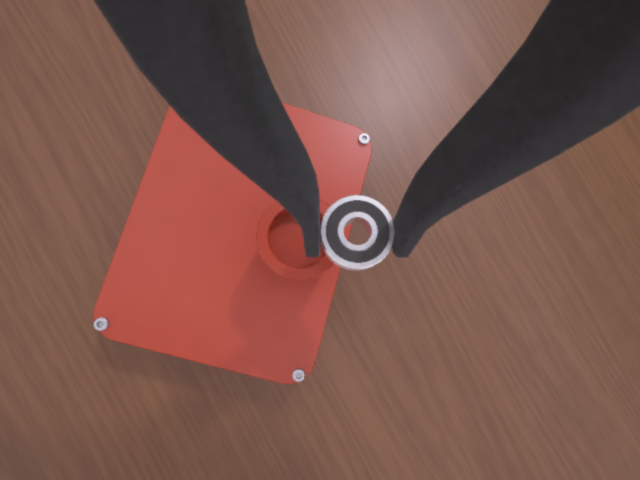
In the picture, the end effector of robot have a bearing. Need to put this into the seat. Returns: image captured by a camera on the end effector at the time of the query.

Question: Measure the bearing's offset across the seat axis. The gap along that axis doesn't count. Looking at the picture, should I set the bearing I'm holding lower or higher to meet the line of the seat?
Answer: higher
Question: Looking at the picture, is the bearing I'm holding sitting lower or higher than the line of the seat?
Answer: lower
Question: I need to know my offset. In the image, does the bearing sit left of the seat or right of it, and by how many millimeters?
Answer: Right of it, 15.9 mm
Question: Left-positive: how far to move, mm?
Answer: 15.9 mm
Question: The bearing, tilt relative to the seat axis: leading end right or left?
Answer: right
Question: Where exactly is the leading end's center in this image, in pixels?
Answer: (355, 235)
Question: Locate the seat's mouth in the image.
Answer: (300, 236)
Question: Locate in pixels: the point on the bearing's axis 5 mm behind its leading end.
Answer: (357, 232)
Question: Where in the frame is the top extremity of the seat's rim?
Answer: (300, 205)
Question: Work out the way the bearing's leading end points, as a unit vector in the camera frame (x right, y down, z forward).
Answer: [0.00, 0.14, 0.99]
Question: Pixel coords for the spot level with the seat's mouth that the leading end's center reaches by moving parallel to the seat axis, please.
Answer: (346, 241)
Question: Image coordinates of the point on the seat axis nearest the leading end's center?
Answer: (301, 228)
